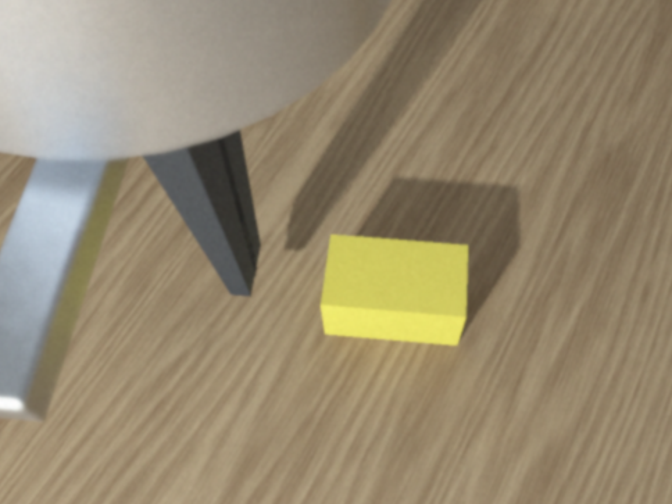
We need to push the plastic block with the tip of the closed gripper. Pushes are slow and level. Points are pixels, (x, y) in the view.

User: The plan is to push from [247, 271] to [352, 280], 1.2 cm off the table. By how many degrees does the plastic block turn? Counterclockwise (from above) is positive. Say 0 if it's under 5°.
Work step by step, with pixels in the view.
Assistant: In the view, it goes mostly right.
The center of mass is at [394, 290]. Projected to the push's height, it's at [395, 285].
The push's line passes through the center of mass.
Pushing right, through the center of mass, slides it with almost no turn.
Answer: 0
